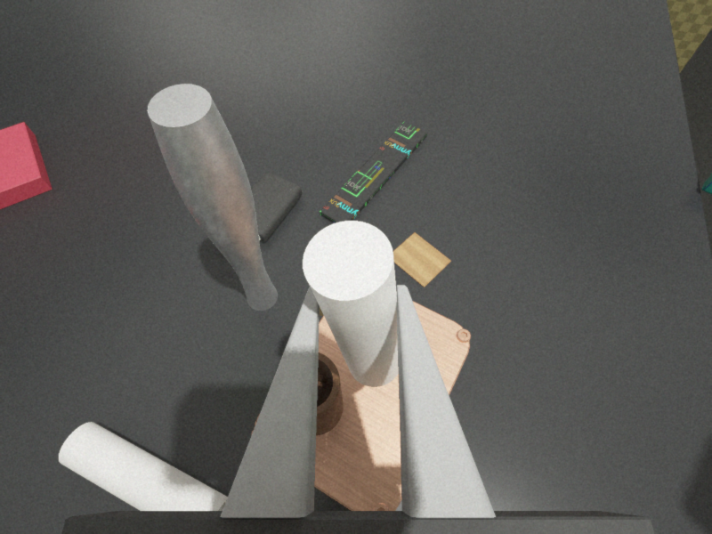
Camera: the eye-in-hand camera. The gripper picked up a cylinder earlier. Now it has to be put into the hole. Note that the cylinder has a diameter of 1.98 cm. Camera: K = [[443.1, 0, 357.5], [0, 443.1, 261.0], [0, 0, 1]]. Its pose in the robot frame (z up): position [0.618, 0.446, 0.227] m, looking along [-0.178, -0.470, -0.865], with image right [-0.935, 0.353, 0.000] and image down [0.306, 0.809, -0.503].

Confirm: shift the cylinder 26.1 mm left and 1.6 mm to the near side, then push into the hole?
No. Swing the cylinder's back end 6° right, pivoting on its tip. Then make that move, and slide it straight in.

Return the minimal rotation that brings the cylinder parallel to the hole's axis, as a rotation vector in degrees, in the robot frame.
[-1, -6, 0]

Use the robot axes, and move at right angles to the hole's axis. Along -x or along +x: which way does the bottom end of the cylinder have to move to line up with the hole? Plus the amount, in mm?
+x, 25.8 mm

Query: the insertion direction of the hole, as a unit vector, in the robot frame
[0.00, 0.00, -1.00]

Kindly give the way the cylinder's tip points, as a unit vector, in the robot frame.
[-0.11, 0.02, -0.99]

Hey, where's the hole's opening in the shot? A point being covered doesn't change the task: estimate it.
x=306, y=382

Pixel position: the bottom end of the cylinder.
x=374, y=359

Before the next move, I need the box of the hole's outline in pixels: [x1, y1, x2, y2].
[280, 357, 332, 409]

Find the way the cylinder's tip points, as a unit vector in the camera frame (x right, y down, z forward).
[0.11, 0.48, 0.87]

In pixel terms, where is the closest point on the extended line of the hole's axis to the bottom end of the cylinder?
x=303, y=374

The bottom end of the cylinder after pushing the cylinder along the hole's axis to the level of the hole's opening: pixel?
x=373, y=369
